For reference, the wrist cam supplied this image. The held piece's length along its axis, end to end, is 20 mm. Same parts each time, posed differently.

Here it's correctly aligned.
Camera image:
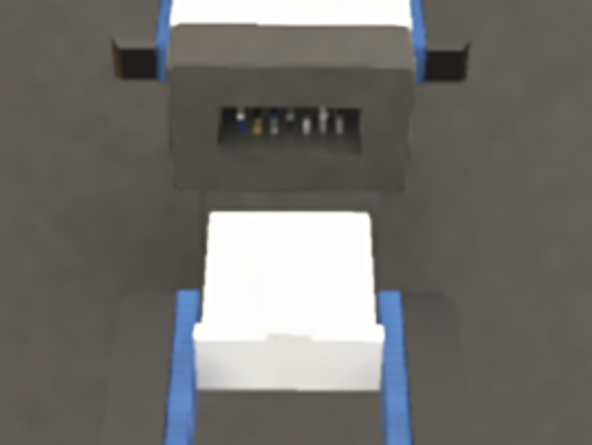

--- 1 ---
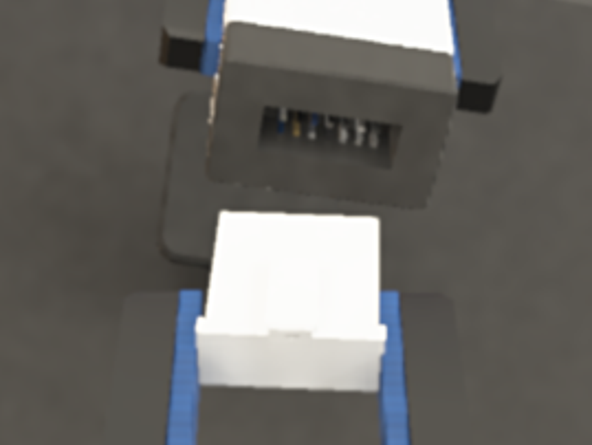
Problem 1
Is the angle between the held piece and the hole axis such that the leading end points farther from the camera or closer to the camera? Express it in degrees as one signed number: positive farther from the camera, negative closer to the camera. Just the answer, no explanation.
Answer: 1
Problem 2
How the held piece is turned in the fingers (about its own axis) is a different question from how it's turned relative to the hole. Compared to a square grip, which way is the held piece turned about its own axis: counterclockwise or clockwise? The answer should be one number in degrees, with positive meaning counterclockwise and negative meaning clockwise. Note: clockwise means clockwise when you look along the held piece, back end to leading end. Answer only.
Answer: 0
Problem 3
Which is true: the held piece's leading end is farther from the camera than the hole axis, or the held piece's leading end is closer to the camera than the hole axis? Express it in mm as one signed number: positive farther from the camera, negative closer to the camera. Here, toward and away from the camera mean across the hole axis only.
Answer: -4.0
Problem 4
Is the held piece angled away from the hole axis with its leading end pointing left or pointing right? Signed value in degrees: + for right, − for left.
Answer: 2
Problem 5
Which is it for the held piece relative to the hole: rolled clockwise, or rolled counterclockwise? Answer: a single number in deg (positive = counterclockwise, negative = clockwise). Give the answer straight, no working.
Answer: 8
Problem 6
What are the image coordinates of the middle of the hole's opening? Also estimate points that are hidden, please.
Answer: (328, 138)

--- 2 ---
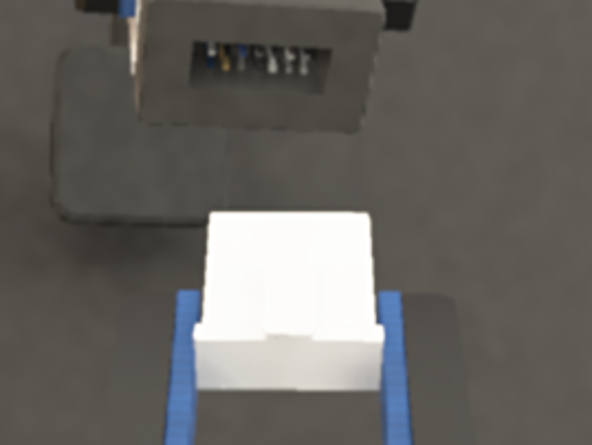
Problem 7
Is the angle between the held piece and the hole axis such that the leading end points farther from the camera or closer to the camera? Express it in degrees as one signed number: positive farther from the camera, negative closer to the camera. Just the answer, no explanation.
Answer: 2
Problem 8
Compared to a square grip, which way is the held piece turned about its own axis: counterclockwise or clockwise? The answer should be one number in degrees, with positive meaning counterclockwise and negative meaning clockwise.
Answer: 0
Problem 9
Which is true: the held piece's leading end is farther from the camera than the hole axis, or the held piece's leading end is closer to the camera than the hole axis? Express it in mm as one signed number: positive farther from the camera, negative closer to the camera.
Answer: 1.6
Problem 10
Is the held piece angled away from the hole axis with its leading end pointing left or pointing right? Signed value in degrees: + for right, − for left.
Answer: 7
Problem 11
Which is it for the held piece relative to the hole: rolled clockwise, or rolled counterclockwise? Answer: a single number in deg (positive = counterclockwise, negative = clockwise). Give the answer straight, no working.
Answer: 8
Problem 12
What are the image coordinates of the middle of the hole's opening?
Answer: (259, 68)

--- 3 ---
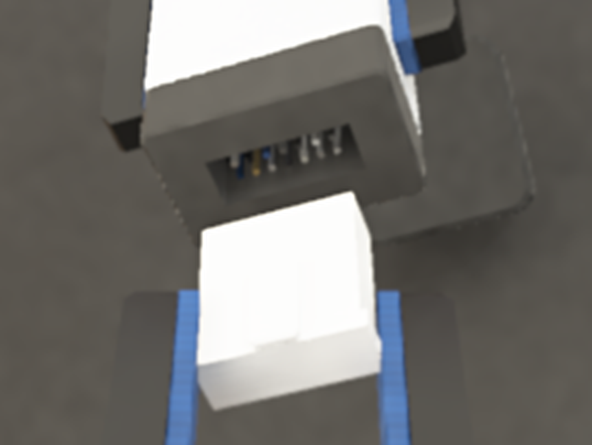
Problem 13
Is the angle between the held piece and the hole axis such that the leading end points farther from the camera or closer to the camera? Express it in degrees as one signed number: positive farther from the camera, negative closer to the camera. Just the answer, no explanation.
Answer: 0
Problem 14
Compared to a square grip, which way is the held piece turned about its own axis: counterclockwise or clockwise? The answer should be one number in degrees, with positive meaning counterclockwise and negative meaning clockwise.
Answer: 19
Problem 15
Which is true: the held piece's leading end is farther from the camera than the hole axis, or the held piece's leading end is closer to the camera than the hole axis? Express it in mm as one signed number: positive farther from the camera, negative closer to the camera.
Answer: 0.0
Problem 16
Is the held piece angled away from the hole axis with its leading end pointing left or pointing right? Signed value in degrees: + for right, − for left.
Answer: 0
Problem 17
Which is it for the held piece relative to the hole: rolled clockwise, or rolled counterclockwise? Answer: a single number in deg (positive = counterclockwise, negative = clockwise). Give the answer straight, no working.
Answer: 0
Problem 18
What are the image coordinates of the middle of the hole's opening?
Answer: (285, 165)

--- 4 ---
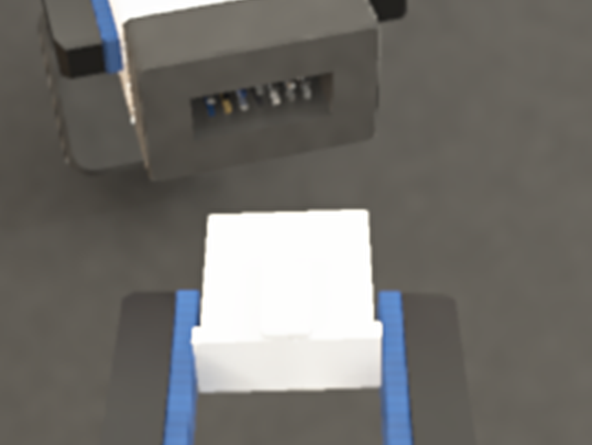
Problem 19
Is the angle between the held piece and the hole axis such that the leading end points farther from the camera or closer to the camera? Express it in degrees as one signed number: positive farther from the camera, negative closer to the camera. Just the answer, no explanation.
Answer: 12
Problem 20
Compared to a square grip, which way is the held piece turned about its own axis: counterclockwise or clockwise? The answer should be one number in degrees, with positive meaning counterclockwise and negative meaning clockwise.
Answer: 3
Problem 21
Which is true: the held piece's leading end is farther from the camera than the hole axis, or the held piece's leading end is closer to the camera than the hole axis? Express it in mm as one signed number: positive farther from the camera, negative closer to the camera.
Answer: -1.2
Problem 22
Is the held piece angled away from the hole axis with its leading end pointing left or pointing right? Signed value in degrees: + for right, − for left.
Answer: 12
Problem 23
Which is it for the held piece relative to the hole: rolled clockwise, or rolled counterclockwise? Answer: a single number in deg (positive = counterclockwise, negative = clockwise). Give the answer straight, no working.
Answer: 1
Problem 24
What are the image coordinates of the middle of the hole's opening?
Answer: (263, 106)

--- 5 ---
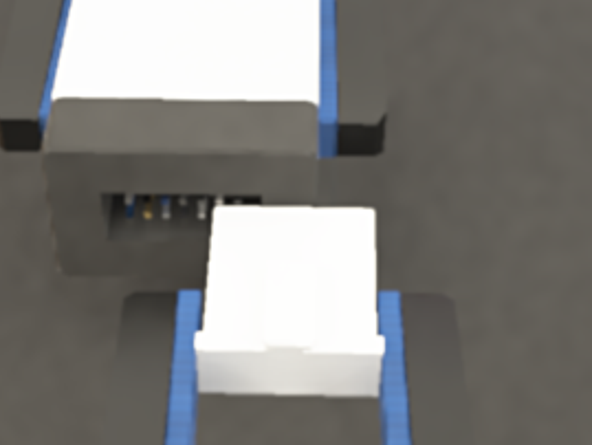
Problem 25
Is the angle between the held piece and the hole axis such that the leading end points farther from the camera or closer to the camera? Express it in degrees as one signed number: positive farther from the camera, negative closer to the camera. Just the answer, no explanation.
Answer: -4
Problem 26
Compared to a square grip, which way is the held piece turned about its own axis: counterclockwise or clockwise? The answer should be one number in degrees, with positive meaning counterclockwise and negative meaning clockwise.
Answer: 0
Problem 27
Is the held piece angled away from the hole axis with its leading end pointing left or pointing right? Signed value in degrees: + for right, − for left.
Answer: 0
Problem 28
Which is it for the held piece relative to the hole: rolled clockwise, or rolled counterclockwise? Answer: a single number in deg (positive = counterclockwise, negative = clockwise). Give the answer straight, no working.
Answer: 0
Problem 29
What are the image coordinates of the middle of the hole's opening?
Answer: (182, 218)

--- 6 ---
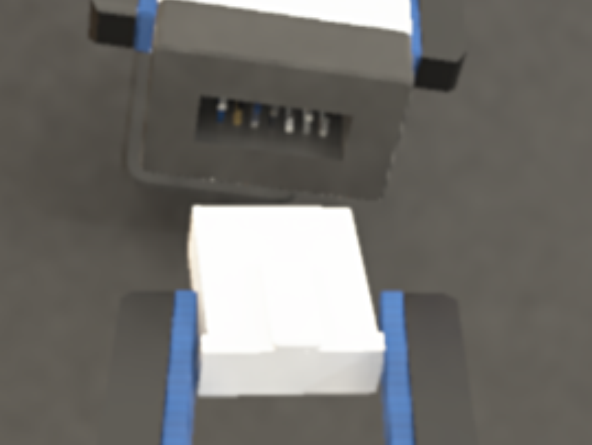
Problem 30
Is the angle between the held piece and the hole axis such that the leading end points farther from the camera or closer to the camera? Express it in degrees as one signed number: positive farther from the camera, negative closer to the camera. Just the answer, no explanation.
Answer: -1
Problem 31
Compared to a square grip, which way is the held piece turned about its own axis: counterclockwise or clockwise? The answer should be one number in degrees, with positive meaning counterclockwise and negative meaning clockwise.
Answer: -8
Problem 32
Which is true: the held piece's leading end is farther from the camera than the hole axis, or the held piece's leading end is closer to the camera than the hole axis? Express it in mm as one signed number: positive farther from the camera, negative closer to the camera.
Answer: 2.9
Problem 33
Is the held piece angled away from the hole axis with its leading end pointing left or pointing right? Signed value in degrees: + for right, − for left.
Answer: -9
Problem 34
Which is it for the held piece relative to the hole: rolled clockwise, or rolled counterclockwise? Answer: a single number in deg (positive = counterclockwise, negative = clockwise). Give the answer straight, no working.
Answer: 1
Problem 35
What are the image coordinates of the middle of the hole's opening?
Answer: (272, 128)

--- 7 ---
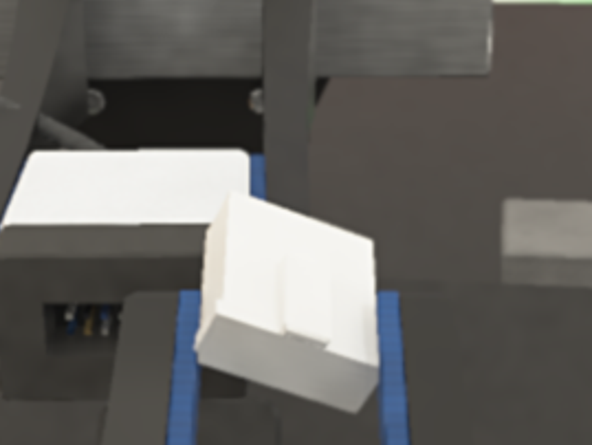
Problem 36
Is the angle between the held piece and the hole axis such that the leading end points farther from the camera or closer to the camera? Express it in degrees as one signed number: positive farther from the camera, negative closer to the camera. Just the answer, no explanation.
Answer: -17
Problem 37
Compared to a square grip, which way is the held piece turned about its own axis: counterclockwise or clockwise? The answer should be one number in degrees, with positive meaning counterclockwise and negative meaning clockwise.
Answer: -24
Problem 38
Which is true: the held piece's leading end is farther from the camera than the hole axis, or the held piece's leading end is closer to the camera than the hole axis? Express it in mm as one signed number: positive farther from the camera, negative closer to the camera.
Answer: -14.0
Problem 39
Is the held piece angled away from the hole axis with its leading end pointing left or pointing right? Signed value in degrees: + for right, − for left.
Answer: 0
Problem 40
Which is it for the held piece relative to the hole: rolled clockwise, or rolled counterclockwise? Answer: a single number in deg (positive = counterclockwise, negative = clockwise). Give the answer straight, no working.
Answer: -24
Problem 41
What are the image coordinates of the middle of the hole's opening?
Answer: (120, 329)
